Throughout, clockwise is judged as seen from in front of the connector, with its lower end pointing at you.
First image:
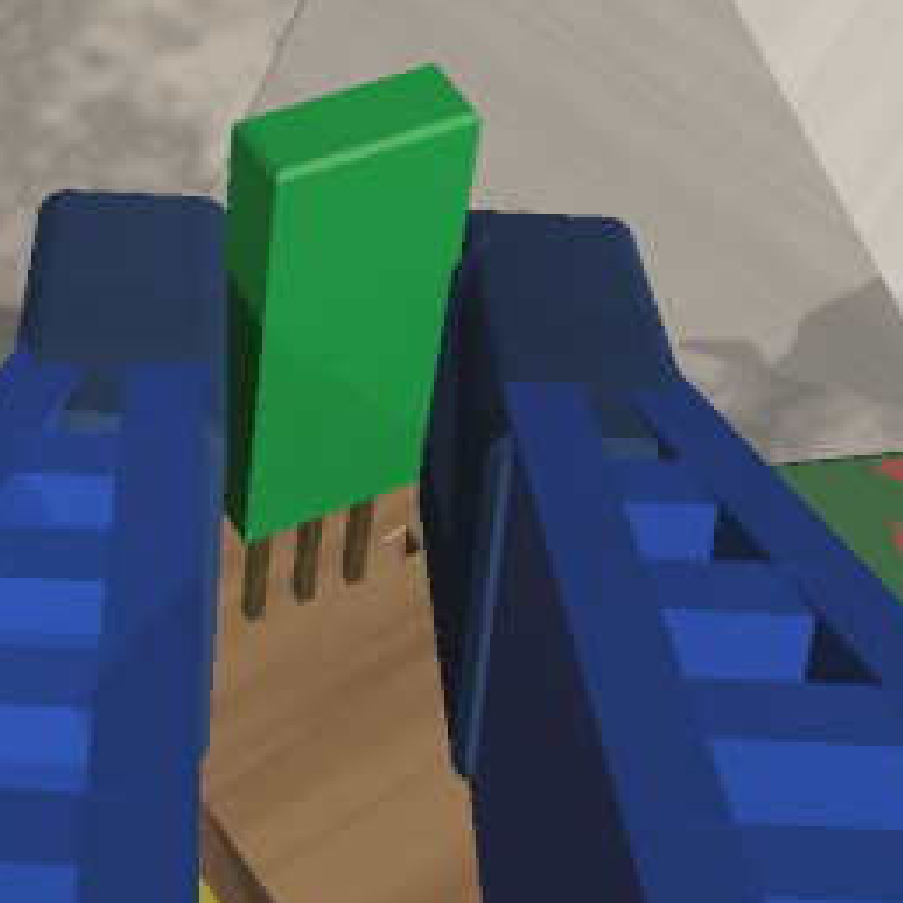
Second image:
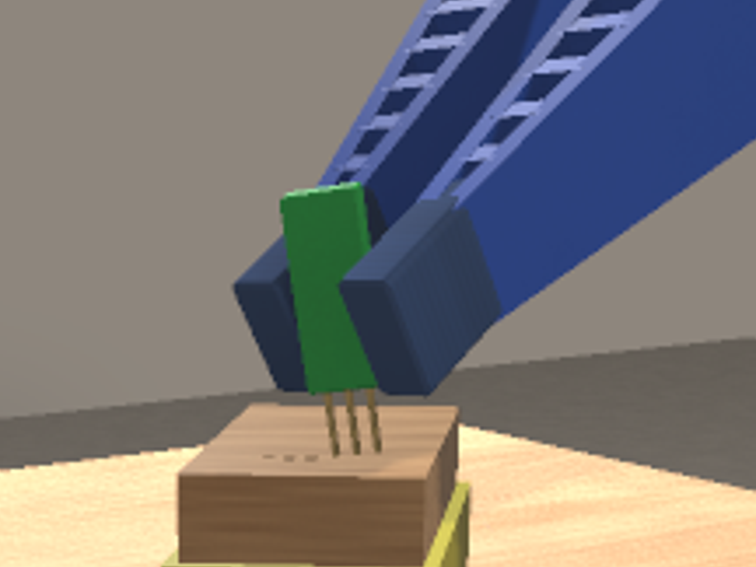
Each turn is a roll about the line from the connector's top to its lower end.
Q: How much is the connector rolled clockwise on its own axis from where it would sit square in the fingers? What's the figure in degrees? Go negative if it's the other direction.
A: 27.6
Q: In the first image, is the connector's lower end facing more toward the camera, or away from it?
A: away
